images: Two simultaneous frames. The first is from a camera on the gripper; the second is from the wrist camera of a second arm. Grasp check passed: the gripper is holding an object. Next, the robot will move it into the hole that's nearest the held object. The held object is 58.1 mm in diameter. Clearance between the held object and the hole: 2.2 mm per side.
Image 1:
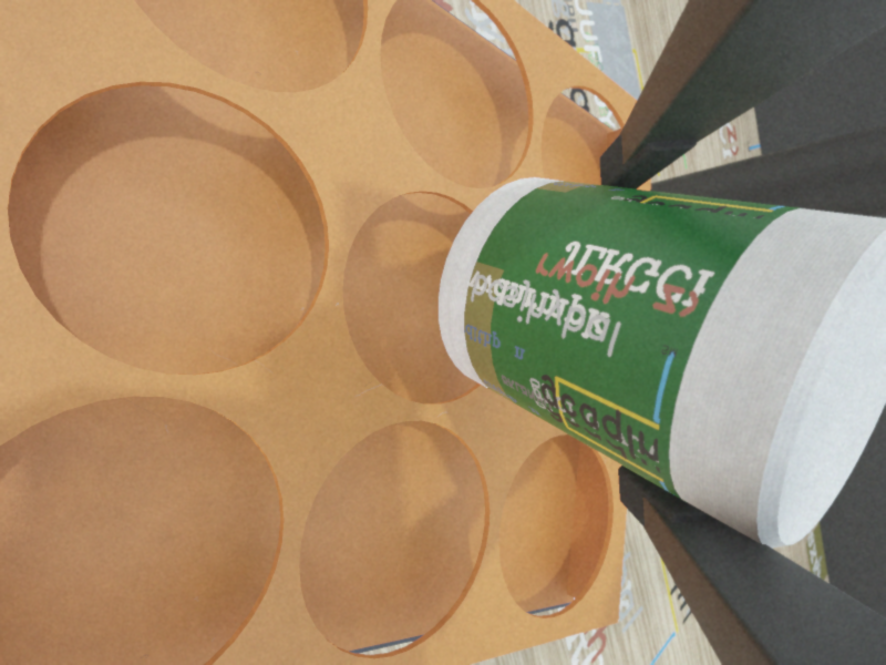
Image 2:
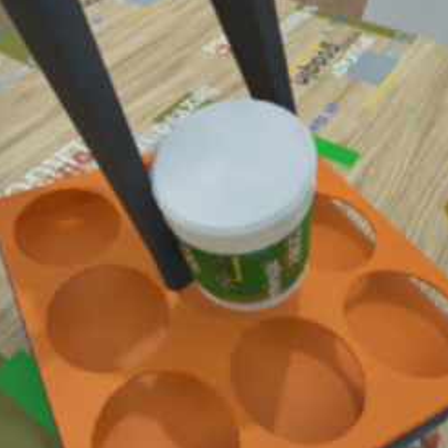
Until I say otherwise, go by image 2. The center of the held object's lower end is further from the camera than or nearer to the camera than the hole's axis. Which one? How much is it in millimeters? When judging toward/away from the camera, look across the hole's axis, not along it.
5.5 mm nearer

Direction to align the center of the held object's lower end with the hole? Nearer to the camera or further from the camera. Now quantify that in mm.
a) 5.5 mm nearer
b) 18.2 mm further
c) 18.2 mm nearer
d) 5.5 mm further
d

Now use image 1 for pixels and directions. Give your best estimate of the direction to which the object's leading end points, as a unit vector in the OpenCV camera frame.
[-0.61, -0.29, 0.73]

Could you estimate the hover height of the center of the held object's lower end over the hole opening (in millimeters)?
20.6

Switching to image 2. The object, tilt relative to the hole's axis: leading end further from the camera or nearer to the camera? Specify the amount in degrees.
16° further

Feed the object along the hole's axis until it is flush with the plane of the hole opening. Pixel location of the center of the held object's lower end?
(241, 280)

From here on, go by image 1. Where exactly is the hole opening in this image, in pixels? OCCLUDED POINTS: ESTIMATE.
(438, 297)

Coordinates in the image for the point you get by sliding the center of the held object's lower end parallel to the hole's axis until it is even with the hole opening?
(468, 290)

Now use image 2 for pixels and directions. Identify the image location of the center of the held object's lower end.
(247, 256)

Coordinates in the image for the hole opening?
(224, 268)

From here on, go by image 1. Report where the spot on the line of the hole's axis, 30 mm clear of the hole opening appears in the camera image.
(511, 288)

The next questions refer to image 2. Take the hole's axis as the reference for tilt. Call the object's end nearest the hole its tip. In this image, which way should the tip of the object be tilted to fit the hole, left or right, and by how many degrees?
Left, 11 degrees

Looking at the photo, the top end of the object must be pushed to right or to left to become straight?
right

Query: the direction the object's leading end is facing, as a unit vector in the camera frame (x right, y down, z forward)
[0.23, 0.44, 0.87]

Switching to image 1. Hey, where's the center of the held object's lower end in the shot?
(517, 284)
